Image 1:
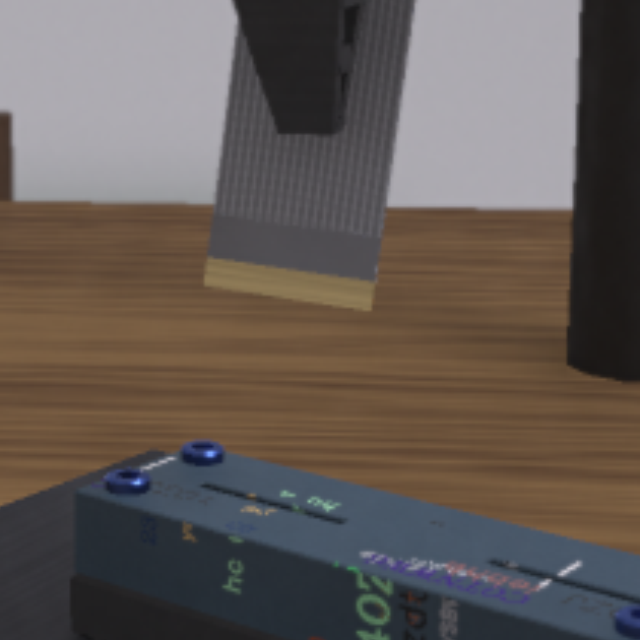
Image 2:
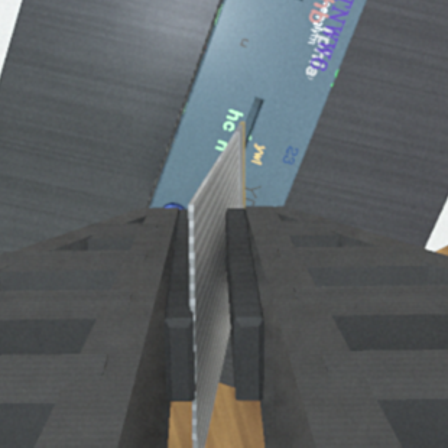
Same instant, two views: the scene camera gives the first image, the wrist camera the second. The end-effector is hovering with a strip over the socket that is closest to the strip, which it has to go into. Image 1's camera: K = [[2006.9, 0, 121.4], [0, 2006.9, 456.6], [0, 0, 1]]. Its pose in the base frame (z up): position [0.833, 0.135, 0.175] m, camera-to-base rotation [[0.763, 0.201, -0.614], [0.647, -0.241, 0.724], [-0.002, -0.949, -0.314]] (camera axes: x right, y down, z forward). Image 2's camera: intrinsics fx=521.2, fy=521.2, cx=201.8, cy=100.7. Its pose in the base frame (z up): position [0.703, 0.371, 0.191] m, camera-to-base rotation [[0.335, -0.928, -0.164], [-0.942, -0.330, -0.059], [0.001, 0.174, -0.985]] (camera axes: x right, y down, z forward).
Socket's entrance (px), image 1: [270, 502]
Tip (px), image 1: [286, 298]
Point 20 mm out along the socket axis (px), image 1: [273, 365]
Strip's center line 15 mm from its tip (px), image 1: [301, 189]
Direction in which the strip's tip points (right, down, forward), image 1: [-0.12, 0.98, 0.18]
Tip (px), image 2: [243, 192]
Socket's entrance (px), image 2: [240, 151]
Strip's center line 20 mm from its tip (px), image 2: [229, 235]
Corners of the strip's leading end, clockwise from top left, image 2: [241, 123], [245, 123], [245, 258], [241, 258]
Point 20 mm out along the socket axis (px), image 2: [248, 180]
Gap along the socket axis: 29 mm
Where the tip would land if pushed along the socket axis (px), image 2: [233, 146]
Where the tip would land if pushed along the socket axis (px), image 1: [281, 499]
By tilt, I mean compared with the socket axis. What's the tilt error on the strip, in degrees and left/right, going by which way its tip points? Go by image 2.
8° right
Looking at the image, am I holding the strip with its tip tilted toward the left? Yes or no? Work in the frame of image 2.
No
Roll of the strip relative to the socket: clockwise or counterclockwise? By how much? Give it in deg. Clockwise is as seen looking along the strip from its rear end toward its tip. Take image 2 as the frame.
21° counterclockwise
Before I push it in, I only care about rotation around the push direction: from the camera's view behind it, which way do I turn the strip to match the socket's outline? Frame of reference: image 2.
Clockwise
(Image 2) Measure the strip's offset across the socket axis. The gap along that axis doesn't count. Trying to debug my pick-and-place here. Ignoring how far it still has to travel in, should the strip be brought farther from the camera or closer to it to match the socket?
Farther
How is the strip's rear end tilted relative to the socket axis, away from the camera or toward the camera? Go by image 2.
Toward
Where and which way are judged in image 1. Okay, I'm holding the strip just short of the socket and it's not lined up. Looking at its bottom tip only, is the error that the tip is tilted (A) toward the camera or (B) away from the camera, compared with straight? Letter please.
A
